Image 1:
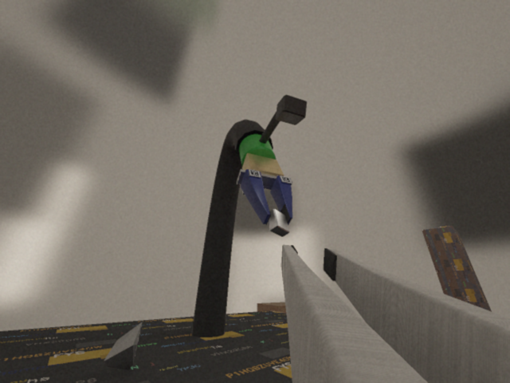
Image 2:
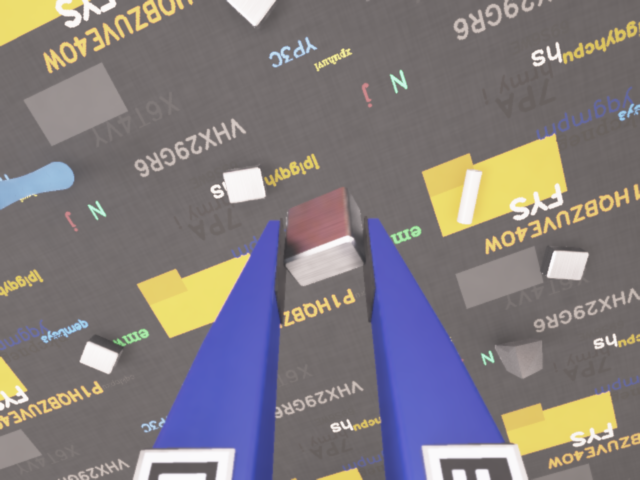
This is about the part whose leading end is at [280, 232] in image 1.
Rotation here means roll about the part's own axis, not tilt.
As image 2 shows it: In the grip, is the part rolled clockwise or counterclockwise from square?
Counterclockwise

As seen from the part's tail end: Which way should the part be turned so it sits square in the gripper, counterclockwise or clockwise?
Clockwise

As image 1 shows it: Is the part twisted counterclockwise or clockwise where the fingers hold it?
Clockwise
